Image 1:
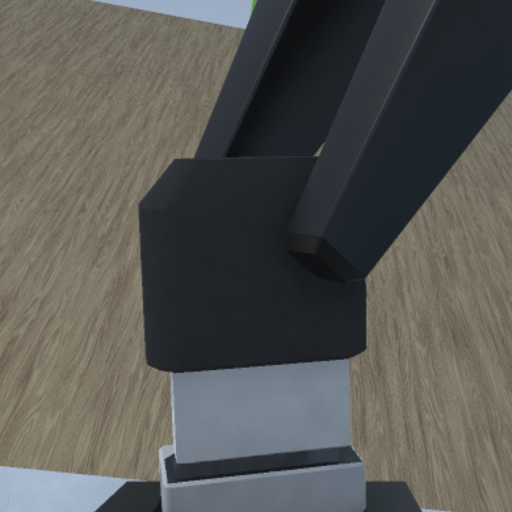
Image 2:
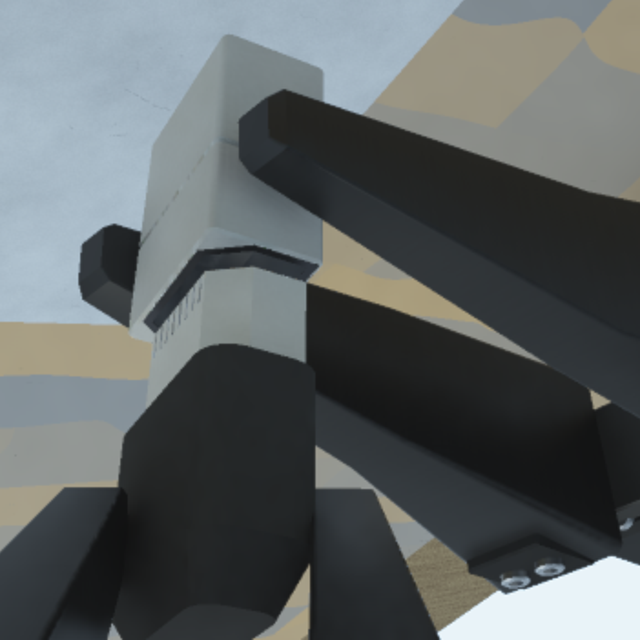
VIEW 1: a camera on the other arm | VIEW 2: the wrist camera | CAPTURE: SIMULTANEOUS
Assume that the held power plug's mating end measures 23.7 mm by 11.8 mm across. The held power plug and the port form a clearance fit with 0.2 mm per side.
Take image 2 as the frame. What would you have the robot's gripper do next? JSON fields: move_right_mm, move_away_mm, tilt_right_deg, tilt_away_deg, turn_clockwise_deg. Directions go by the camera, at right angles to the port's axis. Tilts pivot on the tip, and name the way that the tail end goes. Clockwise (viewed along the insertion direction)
{"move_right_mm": -0.1, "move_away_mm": -0.1, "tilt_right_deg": 0, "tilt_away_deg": 0, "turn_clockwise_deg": 0}
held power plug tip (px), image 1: (258, 441)
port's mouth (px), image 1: (259, 453)
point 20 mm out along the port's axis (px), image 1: (255, 315)
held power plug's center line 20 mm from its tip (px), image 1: (254, 302)
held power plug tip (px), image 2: (221, 315)
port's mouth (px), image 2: (221, 302)
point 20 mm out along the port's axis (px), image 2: (211, 446)
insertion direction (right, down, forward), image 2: [0.01, -0.77, 0.64]
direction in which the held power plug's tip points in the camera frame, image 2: [0.00, -0.77, 0.64]
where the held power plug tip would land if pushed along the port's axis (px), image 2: (222, 302)
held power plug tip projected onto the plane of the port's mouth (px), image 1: (259, 454)
